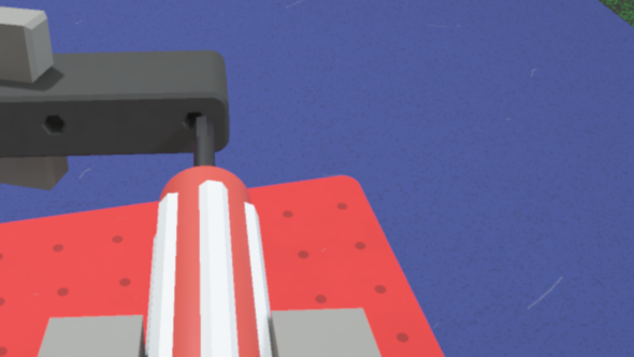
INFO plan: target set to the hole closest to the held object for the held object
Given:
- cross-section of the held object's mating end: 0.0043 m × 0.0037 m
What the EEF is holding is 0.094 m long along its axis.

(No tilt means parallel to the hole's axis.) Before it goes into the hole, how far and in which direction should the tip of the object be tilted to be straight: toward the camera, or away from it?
2° toward the camera

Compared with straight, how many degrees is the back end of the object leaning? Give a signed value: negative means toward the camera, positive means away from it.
-2°

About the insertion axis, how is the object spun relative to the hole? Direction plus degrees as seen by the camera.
CCW 12°

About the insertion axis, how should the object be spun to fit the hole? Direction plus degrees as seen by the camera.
CW 12°

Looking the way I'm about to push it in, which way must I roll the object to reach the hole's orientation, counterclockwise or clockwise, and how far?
Clockwise, 12°.

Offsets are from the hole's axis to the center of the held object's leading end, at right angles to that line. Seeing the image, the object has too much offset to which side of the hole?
The right

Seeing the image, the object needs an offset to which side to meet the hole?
The left

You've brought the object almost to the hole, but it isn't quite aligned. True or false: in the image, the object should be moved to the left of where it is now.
True
